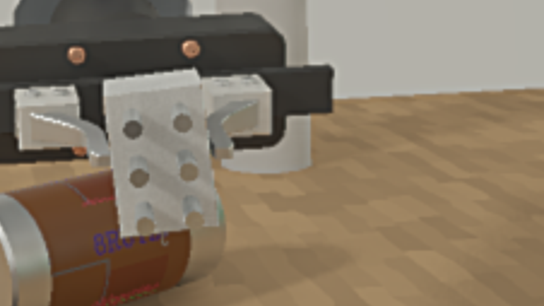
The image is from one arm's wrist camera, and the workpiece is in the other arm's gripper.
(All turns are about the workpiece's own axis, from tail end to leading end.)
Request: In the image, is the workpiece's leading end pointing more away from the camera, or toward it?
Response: Toward

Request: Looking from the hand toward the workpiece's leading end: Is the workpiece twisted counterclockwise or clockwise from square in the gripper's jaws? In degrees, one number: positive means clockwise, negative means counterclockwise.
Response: 5
